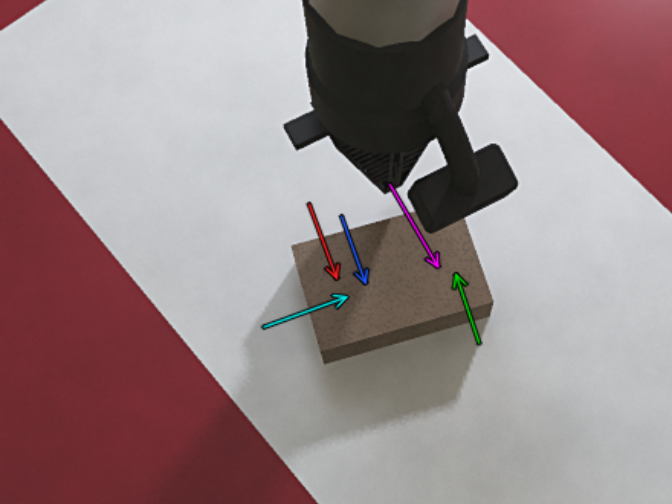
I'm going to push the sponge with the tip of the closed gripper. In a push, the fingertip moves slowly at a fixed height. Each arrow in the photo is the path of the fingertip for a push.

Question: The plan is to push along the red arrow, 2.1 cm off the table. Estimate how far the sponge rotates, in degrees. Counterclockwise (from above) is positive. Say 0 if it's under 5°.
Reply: 21
